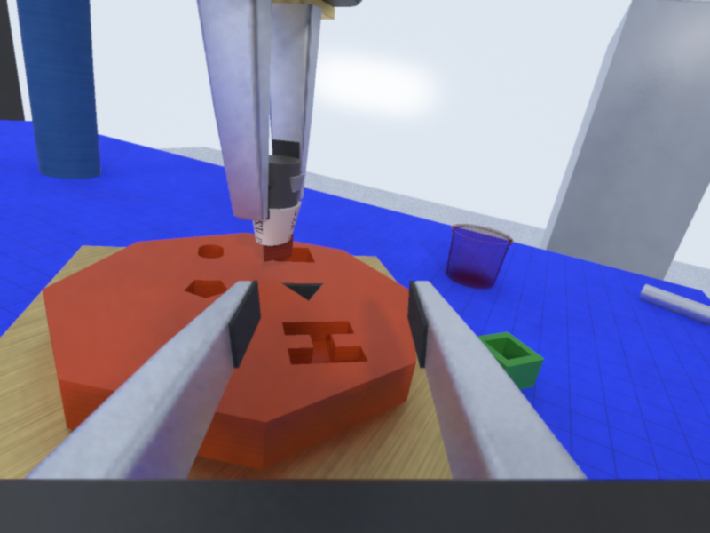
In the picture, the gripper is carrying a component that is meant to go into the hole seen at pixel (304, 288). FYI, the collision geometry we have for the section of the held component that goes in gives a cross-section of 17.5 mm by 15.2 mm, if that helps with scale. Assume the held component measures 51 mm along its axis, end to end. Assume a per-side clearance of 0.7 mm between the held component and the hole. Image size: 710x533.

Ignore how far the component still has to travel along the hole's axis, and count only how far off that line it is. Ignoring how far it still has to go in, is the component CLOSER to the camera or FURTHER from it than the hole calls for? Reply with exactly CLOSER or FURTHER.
FURTHER
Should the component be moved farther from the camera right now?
No
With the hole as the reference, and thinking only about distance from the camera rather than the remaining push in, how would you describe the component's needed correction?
Closer to the camera
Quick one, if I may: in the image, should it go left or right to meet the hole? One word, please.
right
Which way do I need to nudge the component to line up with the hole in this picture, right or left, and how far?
Right, 18.2 mm
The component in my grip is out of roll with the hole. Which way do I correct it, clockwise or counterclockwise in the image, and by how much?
Counterclockwise, by 32°.
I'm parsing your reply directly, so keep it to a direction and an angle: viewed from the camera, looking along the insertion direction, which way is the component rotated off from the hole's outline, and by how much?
clockwise 32°
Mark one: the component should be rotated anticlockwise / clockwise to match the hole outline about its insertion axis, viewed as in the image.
anticlockwise
